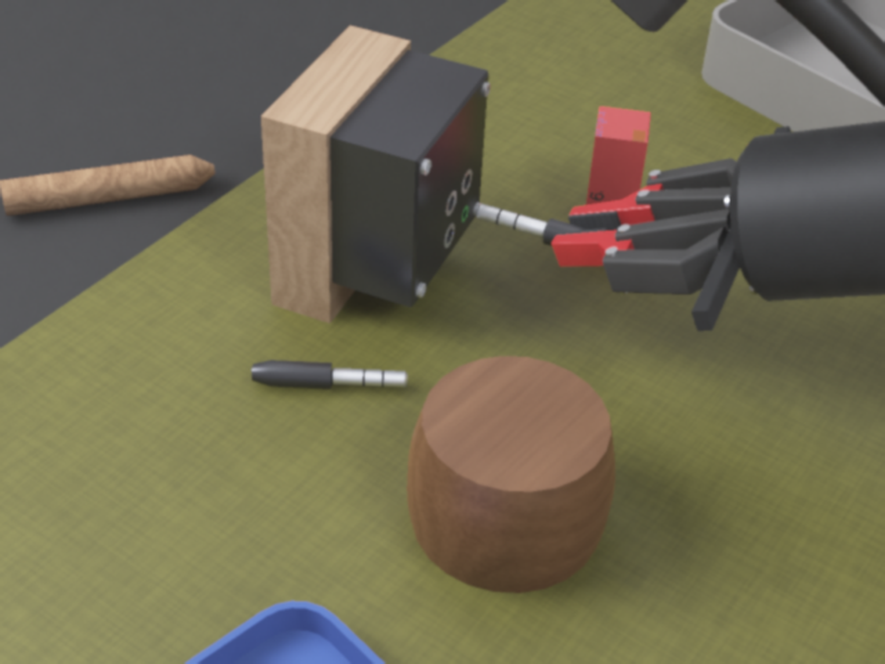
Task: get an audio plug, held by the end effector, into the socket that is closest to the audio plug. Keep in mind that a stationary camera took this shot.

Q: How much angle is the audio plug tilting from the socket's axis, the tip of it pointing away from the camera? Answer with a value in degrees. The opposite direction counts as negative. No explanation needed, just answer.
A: 0
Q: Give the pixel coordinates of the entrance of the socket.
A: (451, 203)
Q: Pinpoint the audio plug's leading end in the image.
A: (478, 210)
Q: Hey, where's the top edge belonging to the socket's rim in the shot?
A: (453, 195)
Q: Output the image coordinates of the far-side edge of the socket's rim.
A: (453, 203)
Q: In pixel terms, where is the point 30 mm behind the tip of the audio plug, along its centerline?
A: (547, 231)
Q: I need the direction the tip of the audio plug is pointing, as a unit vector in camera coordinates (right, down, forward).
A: [-0.92, -0.29, 0.28]
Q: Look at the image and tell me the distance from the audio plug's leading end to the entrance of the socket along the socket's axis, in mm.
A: 11.8 mm
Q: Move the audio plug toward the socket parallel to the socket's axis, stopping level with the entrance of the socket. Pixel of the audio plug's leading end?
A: (451, 203)
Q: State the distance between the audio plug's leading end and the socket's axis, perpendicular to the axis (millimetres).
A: 0.0 mm
